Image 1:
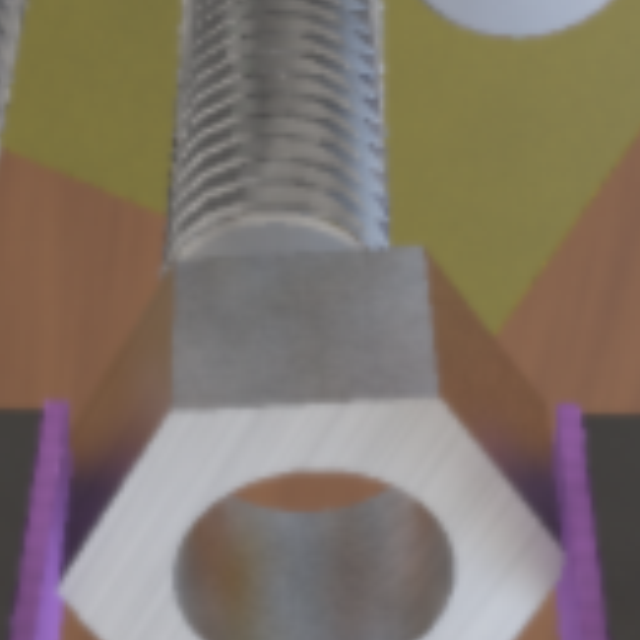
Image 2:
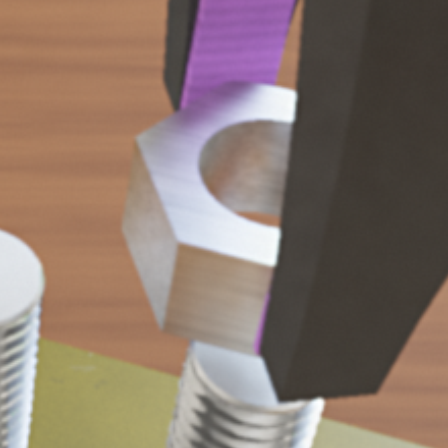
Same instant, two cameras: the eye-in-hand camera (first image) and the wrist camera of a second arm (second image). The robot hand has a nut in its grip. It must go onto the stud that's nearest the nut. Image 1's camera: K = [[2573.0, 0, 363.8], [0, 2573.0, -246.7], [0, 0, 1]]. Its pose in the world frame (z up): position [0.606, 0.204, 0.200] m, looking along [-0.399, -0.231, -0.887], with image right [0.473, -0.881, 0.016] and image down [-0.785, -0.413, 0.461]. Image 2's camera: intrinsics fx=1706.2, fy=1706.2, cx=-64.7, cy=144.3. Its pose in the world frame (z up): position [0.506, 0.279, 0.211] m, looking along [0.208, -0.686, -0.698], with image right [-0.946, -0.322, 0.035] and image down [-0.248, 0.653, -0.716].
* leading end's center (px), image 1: [308, 413]
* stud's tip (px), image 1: [275, 309]
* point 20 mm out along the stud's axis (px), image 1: [270, 528]
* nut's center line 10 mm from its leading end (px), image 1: [312, 530]
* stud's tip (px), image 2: [260, 352]
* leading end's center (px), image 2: [257, 266]
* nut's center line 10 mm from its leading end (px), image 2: [273, 198]
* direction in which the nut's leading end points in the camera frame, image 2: [-0.03, 0.74, 0.68]
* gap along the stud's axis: 12 mm
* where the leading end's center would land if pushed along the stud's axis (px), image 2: [239, 338]
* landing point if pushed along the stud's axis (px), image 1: [308, 288]
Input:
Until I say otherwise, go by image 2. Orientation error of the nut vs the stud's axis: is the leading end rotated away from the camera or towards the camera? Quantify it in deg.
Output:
towards, 2°
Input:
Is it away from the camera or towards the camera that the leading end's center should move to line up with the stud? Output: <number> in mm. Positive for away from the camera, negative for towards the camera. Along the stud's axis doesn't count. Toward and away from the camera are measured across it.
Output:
-1
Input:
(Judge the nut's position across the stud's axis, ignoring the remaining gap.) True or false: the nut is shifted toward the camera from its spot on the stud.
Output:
False
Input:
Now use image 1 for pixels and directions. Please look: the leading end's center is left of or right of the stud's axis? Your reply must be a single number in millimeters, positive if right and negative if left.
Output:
2
